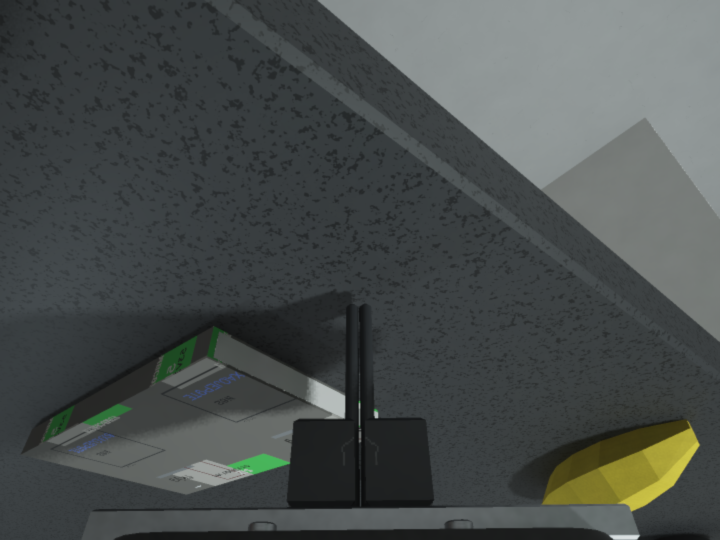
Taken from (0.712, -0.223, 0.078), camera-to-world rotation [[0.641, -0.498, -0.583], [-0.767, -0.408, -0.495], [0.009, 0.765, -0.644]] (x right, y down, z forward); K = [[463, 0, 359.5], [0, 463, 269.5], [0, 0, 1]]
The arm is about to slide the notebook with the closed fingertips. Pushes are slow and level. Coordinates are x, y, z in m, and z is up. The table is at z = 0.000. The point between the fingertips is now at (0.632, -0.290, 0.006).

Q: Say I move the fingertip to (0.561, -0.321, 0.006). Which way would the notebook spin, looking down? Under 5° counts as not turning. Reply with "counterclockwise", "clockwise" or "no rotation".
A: clockwise

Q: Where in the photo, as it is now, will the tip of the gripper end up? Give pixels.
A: (303, 421)
